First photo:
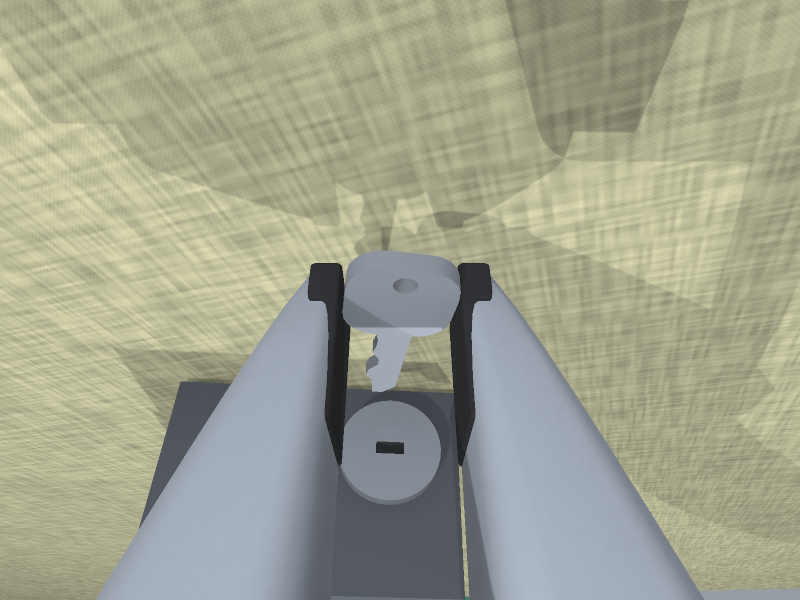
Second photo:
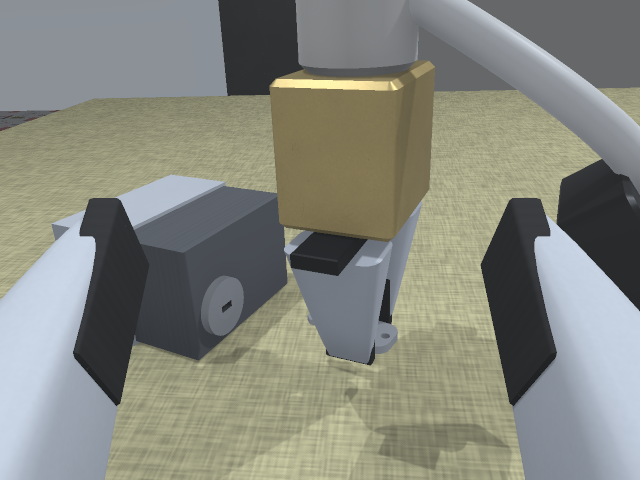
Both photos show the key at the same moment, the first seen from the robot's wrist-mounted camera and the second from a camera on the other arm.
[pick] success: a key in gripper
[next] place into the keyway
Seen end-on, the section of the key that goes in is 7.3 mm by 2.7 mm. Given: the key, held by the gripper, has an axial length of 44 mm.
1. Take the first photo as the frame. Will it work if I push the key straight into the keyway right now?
Not yet. Swing the key's rear end 5° left, pivoting on its tip. Move the key 5 mm right and 3 mm farther from the camera. Then slide it straight in.
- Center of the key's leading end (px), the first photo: [376, 386]
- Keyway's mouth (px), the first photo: [390, 447]
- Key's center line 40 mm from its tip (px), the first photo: [405, 275]
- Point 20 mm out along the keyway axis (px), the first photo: [393, 420]
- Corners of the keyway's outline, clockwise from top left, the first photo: [376, 441], [404, 442], [403, 454], [375, 453]
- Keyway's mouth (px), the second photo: [226, 306]
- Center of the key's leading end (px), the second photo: [308, 316]
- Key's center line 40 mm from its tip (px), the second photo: [385, 339]
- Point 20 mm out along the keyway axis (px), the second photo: [260, 315]
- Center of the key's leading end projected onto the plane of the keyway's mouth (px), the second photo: [232, 297]
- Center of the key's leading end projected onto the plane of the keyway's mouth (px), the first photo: [372, 455]

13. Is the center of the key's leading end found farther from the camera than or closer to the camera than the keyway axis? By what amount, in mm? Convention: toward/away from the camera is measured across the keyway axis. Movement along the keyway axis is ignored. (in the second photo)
Farther, 3 mm

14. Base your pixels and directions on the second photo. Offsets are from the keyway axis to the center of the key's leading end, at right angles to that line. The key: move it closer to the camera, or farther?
Closer
